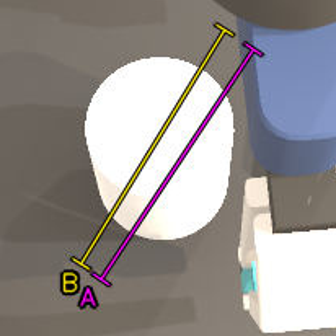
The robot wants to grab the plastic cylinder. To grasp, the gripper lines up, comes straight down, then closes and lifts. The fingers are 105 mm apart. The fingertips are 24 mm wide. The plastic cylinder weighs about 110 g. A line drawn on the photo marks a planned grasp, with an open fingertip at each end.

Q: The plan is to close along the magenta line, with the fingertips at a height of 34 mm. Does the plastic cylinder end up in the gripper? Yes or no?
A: Yes
